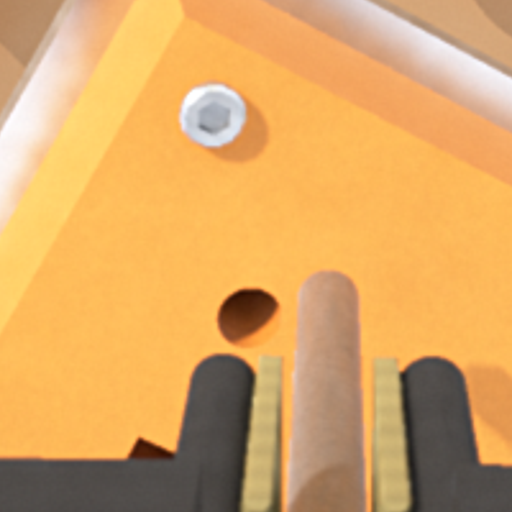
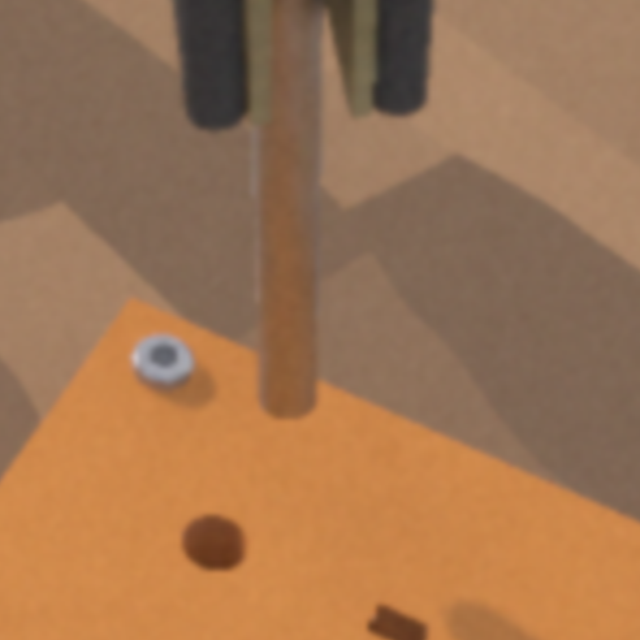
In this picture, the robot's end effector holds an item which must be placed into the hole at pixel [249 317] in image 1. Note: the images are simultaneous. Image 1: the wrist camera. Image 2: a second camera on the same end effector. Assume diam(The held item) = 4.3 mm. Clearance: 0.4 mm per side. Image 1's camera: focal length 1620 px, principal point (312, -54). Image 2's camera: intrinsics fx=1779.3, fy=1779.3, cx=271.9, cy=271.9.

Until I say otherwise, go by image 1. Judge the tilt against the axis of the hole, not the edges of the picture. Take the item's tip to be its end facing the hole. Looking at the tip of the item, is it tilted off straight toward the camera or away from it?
Away

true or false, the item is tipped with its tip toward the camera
false

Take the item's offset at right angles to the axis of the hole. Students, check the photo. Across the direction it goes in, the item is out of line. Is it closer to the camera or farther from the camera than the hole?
Closer

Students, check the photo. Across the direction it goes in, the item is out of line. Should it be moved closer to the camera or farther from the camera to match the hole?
Farther

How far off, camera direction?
4.4 mm too close to the camera.

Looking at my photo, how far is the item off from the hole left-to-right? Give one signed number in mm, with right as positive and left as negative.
+6.0 mm

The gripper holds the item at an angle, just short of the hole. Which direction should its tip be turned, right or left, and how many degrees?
Left, 8 degrees
